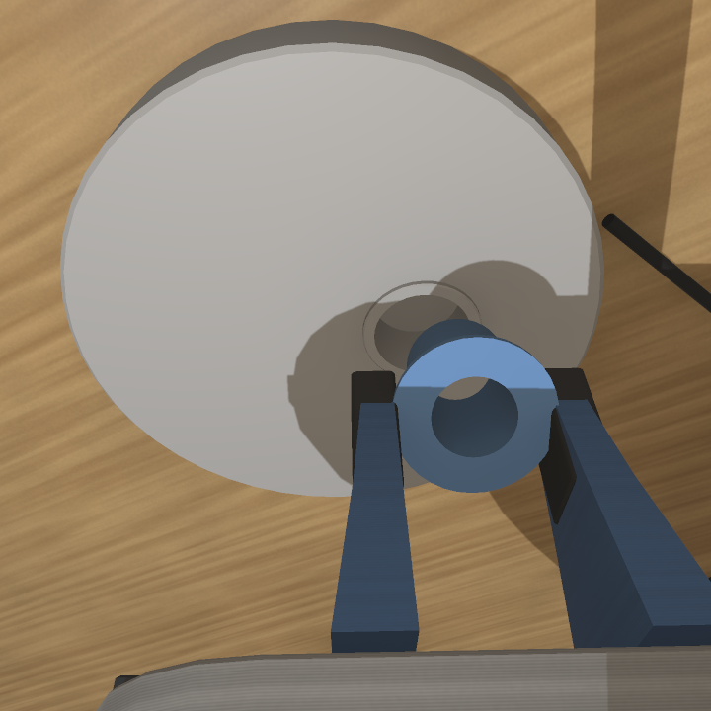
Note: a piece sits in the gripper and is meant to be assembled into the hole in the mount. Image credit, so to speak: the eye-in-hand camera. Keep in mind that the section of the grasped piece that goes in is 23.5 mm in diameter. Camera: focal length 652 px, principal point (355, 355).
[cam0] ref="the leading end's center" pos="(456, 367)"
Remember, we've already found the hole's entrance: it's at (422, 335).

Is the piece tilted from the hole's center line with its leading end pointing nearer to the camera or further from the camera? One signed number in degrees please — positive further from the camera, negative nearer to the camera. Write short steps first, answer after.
If it were straight, the piece would be seen about 41° from end-on
It's seen about 19° from end-on
Its tail end leans 41 - 19 = 22° nearer to the camera, so its leading end points further from the camera
Answer: 22
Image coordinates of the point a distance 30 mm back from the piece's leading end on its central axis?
(473, 414)
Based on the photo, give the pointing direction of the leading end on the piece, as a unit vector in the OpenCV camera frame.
[0.04, -0.28, 0.96]
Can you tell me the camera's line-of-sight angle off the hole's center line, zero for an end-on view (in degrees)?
38°
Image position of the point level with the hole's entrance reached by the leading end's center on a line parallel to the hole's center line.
(449, 333)
